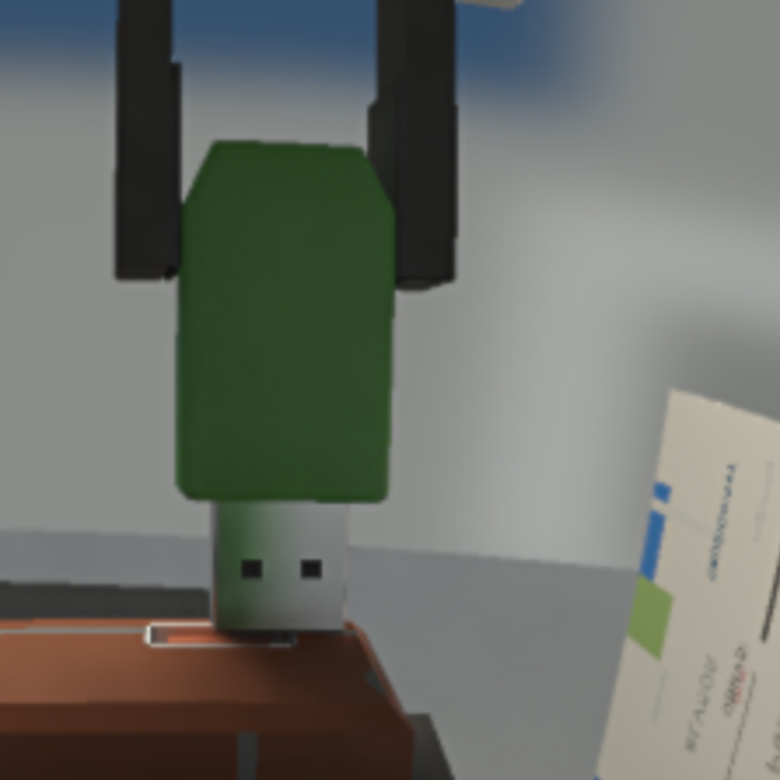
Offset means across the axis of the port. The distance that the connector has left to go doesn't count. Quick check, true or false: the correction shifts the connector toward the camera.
True
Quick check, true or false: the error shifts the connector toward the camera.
False
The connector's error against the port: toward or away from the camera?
Away
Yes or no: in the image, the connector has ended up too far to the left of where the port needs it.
No
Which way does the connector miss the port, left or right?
right
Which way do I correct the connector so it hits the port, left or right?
left
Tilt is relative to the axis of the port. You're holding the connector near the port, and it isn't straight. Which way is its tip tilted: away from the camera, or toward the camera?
toward
